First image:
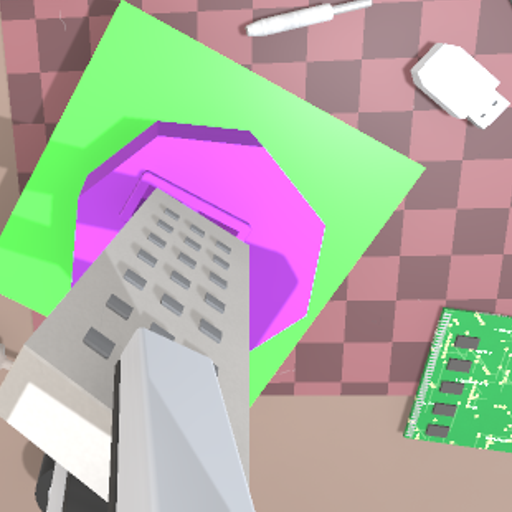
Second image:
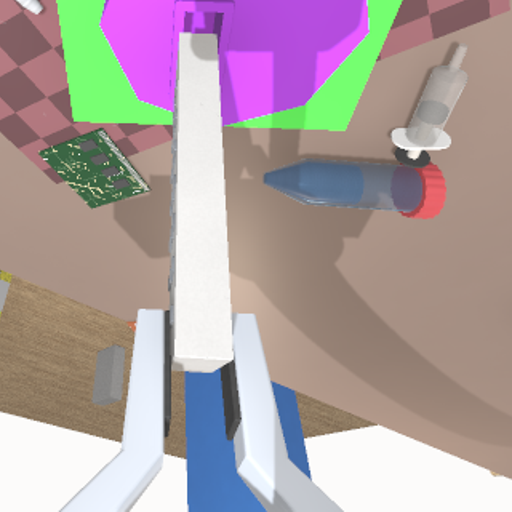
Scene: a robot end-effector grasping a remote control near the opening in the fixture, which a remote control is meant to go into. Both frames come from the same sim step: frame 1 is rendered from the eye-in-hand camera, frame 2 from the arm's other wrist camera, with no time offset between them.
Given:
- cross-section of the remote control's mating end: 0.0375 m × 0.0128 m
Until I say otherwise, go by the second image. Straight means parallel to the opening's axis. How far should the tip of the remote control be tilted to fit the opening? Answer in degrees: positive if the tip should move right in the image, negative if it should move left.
-3°
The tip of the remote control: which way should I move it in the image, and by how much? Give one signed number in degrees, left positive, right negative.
3°
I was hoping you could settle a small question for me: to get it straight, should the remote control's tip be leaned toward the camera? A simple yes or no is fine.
No
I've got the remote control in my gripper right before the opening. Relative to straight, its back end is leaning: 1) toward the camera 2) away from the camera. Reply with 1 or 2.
2
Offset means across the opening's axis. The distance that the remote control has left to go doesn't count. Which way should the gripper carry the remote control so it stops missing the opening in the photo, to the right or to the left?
It should carry it to the right.
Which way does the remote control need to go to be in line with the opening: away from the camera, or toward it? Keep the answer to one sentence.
It needs to go away from the camera.
